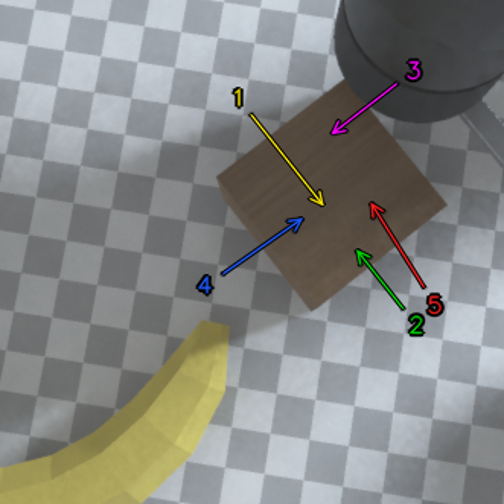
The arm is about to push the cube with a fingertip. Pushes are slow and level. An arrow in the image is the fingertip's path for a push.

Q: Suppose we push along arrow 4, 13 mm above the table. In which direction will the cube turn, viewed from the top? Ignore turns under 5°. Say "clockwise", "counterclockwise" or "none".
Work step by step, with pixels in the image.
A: The push goes from (222, 273) to (301, 219).
In the image, it goes mostly right.
The center of mass is at (327, 201). Projected to the push's height, it's at (324, 206).
The push's line passes through the center of mass.
Pushing right, through the center of mass, slides it with almost no turn.
Answer: none
